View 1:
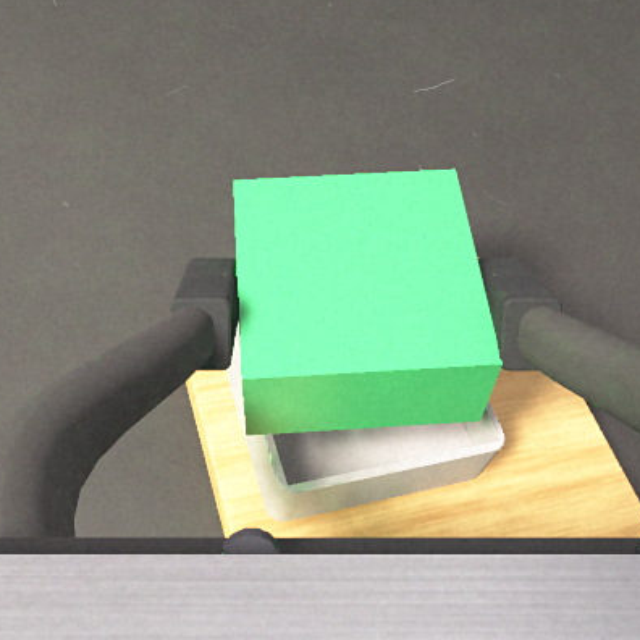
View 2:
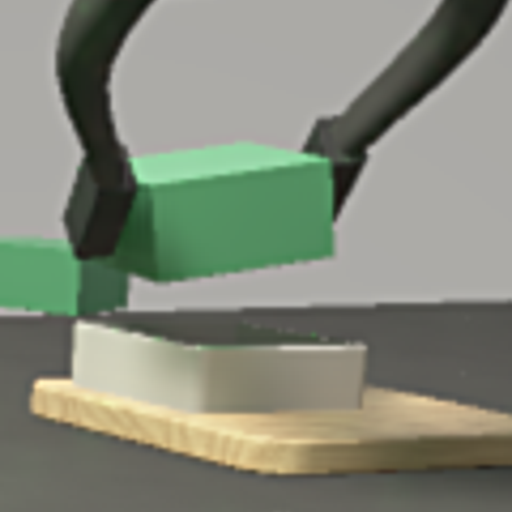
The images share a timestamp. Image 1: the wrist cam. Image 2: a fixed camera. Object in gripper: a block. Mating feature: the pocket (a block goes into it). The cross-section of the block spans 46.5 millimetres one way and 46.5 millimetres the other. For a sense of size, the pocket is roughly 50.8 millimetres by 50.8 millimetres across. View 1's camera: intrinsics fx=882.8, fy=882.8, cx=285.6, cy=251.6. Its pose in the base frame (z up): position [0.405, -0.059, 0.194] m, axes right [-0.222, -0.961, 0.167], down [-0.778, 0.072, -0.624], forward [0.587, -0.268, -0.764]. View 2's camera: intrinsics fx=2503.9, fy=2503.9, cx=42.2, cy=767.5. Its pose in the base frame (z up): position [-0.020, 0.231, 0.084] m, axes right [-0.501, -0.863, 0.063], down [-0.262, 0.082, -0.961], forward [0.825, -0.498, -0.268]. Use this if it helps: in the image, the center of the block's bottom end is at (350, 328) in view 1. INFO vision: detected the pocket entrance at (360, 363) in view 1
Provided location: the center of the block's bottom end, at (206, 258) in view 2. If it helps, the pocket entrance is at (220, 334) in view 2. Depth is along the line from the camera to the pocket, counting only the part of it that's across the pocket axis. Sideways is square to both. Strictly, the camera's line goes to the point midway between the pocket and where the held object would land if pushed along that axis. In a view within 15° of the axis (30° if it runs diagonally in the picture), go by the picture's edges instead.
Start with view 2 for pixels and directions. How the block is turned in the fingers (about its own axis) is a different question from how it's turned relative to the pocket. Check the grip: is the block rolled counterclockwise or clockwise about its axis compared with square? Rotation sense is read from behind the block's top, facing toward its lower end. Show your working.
Across its lower end, its midline runs from (119, 271) to (291, 245)
Square in the fingers, that would run from (117, 271) to (294, 246)
So it's rolled about 4° counterclockwise
Answer: Counterclockwise
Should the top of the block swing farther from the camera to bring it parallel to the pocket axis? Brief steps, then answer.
If it were straight, the block would be seen about 86° from end-on
It's seen about 80° from end-on
Its top leans 86 - 80 = 6° closer to the camera, so its lower end points farther from the camera
Answer: Yes
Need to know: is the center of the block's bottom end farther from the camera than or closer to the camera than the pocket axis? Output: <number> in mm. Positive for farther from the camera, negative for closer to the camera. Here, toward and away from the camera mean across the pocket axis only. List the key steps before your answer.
View 2: lower end at (206, 258), pocket at (220, 334)
View 1: lower end at (350, 328), pocket at (360, 363)
Let g be the gap along the axis, d the offset away from view 2's camera, and s the offset to the right in view 2
s ≈ -4.9 mm
In view 2 it looks 18.0 mm out along the axis: 1.0 g + 0.09 d = 18.0
In view 1 it looks 5.9 mm out along the axis: 0.57 g + 0.82 d + 0.02 s = 5.9
Solving: g = 18.5 mm, d = -5.5 mm
Answer: -5.5
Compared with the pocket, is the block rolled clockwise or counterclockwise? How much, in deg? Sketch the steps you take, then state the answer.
Across its lower end, its midline runs from (119, 271) to (291, 245)
Matched to the pocket, that would run from (130, 274) to (280, 243)
So it's rolled about 13° clockwise
Answer: 13 deg clockwise
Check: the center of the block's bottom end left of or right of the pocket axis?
Left
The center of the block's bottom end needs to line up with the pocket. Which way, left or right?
Right
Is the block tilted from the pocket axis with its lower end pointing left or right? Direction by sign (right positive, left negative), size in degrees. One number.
8
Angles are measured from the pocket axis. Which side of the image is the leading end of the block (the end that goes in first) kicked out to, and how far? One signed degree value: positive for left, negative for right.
-8°
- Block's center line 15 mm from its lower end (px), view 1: (355, 288)
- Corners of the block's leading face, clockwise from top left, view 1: (238, 247), (440, 236), (479, 421), (246, 435)
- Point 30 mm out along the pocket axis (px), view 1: (393, 286)
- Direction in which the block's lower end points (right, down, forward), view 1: [0.00, 0.60, 0.80]
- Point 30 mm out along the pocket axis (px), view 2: (230, 211)
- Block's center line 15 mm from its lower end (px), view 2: (203, 196)
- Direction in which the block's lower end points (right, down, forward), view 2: [0.08, 0.93, 0.36]
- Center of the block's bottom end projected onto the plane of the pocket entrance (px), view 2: (200, 334)
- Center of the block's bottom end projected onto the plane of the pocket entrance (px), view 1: (332, 373)
